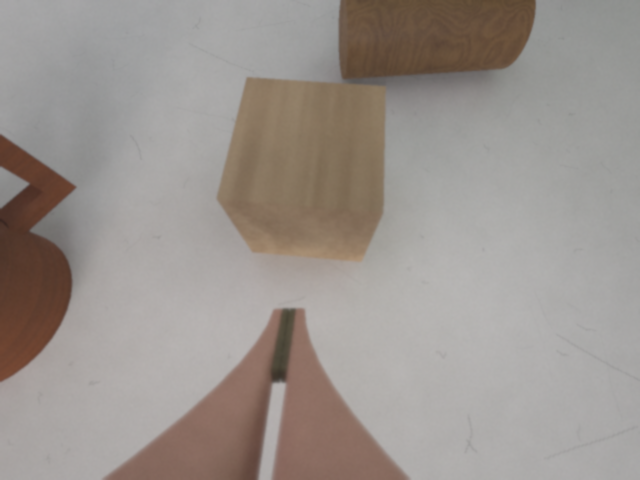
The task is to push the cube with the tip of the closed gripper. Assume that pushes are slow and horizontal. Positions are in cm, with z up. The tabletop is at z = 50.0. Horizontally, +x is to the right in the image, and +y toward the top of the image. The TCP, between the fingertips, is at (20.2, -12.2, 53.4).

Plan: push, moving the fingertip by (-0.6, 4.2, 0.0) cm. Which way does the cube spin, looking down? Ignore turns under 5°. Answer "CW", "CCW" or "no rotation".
CW

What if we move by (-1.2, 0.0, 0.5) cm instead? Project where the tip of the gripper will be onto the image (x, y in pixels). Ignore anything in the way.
(248, 310)

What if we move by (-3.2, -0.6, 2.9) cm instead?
(139, 325)

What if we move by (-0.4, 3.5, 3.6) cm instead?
(266, 159)

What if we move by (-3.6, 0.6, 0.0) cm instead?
(184, 296)

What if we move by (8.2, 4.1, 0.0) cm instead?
(507, 203)
